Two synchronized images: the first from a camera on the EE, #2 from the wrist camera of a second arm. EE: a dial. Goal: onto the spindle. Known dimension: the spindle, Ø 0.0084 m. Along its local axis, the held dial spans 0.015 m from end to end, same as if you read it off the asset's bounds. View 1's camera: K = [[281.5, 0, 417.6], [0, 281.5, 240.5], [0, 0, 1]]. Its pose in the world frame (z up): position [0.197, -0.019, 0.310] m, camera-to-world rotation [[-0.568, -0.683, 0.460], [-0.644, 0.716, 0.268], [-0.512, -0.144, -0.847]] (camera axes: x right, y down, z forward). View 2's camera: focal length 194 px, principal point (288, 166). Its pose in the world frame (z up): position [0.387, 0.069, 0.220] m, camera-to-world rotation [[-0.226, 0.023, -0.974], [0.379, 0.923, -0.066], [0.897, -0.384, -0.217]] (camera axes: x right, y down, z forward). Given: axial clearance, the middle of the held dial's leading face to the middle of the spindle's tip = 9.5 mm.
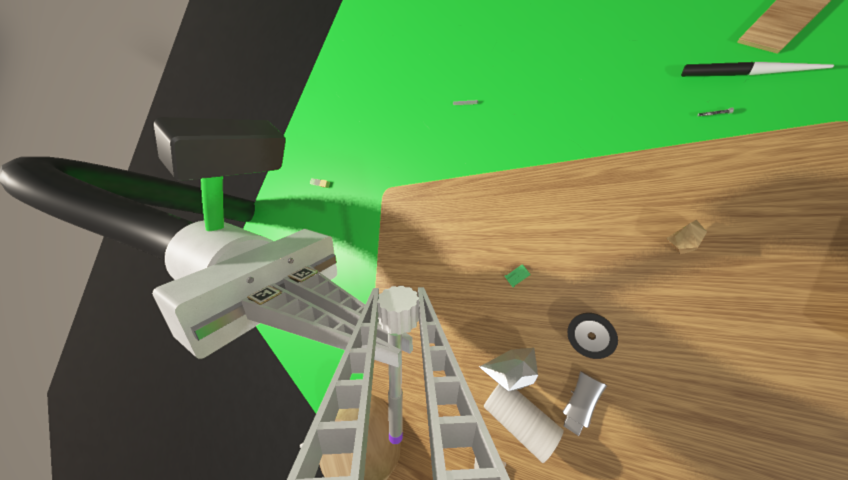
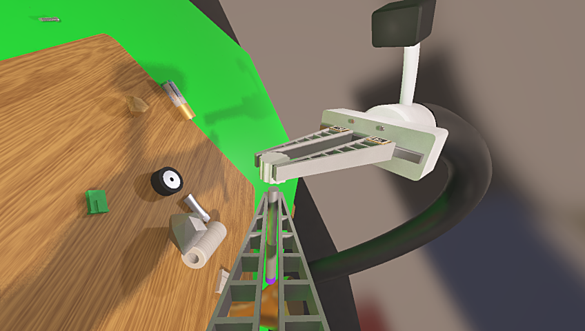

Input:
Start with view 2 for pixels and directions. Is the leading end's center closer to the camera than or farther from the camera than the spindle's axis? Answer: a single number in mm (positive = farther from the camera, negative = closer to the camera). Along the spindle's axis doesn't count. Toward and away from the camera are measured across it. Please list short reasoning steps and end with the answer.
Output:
View 2: leading end at (273, 176), spindle at (273, 188)
View 1: leading end at (399, 319), spindle at (394, 330)
Let g be the gap along the axis, d the offset away from view 2's camera, and s the offset to the right in view 2
s ≈ 0.0 mm
In view 2 it looks 9.6 mm out along the axis: 0.85 g + 0.53 d = 9.6
In view 1 it looks 5.6 mm out along the axis: 0.71 g - 0.42 d - 0.56 s = 5.6
Solving: g = 9.5 mm, d = 2.8 mm
=> +2.8
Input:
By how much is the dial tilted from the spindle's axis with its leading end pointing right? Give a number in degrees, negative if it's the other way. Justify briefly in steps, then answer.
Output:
Leading end at (273, 176)
10 mm back along its center line: (274, 164)
If it were straight, that would be at (274, 164)
The difference has a component of 0.3 px right
At about 1.36 px/mm, that's 0.3 / 1.36 = 0.2 mm
Its back end leans asin(0.2 / 10) = 1° that way, so its leading end points left
=> -1
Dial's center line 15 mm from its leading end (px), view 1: (398, 298)
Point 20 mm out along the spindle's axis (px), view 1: (394, 303)
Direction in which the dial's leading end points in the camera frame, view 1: [0.01, 0.89, 0.46]
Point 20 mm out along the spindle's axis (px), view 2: (274, 165)
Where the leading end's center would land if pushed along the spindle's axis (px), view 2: (273, 186)
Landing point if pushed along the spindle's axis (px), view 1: (399, 332)
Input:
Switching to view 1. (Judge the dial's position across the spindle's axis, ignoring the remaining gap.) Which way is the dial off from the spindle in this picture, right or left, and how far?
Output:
Right, 2.4 mm
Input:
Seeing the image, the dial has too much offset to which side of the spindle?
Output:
The right
